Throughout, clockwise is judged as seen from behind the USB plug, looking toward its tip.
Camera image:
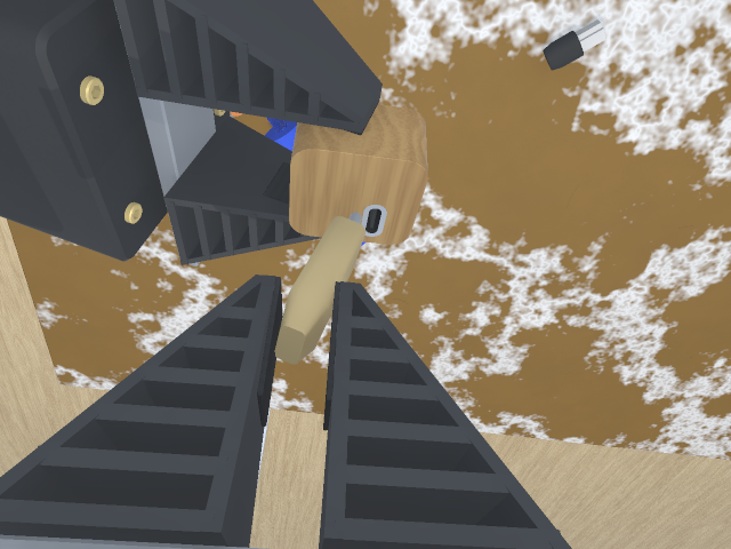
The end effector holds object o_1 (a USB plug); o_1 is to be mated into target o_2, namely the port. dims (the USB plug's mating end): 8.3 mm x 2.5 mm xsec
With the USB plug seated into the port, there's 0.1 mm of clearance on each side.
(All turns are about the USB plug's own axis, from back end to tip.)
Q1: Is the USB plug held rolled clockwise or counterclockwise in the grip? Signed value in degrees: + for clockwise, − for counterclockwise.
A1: 10

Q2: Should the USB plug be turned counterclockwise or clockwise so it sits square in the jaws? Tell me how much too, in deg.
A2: Counterclockwise, 10°

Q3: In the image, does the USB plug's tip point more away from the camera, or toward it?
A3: Away
